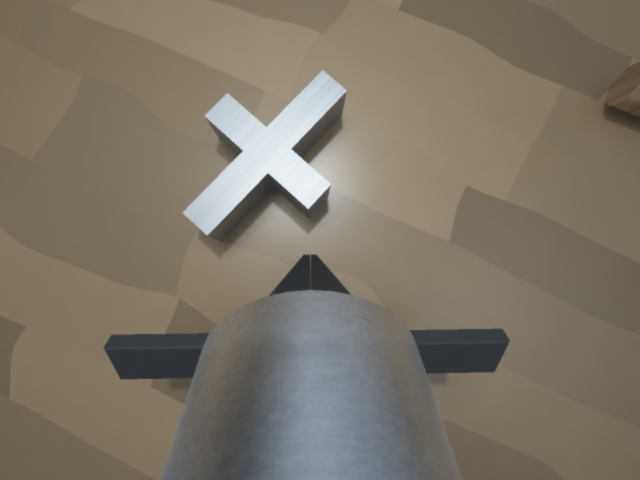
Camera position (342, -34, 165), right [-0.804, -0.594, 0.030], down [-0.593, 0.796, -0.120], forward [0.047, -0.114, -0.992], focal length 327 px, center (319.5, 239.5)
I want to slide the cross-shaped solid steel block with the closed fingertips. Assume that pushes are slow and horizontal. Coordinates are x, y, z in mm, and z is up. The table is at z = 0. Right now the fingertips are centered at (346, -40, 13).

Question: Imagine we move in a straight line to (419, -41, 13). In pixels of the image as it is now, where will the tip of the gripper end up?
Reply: (186, 171)

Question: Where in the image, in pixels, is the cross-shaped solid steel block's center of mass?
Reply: (270, 159)

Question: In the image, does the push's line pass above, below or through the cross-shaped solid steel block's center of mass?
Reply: Below it

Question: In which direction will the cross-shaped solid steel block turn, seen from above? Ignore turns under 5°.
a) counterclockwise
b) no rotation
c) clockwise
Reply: c

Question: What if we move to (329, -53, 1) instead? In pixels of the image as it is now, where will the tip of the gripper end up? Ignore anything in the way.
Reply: (353, 265)

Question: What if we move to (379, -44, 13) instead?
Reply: (258, 215)
